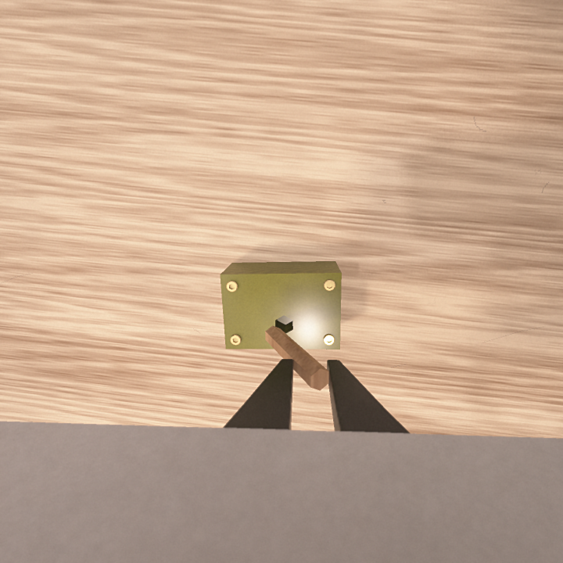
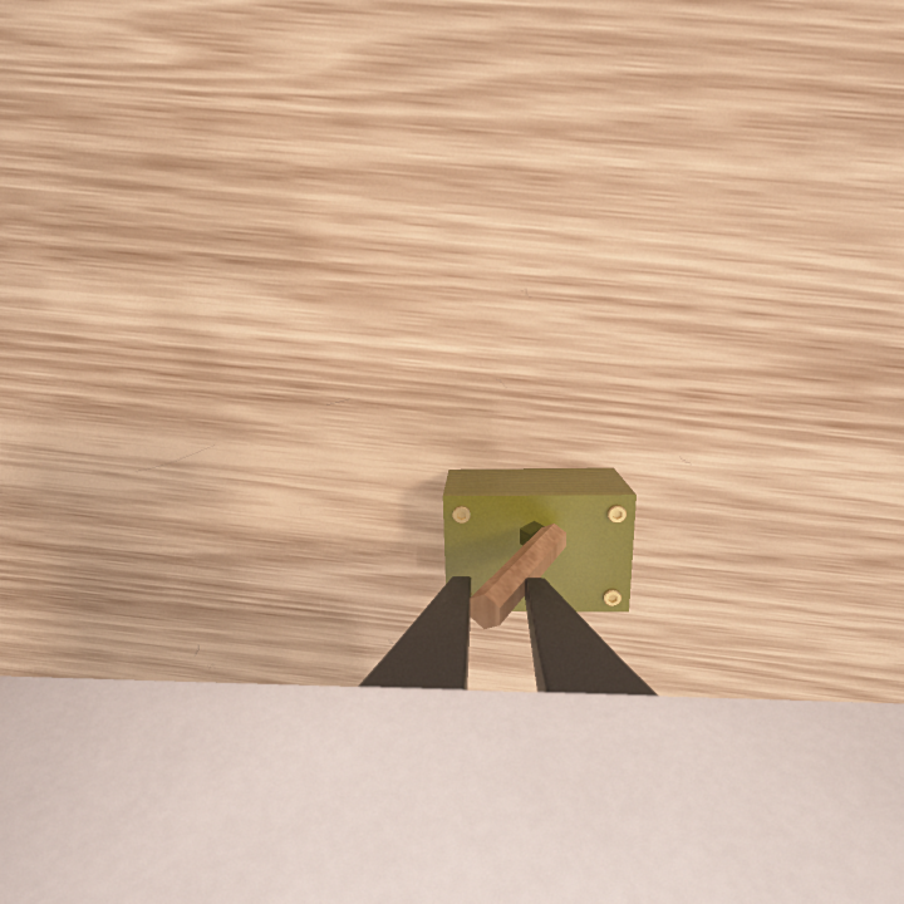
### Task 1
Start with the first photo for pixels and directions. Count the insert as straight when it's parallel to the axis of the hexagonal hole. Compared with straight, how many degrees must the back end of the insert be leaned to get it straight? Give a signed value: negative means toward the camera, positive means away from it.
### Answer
+6°
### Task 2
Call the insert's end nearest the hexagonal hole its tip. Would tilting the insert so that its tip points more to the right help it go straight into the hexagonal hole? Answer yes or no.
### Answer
yes
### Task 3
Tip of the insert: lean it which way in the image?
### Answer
Right
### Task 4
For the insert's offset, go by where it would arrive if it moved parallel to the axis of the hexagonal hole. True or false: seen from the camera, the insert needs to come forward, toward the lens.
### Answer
True
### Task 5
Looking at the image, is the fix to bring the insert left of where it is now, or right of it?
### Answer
The fix is to bring it right.
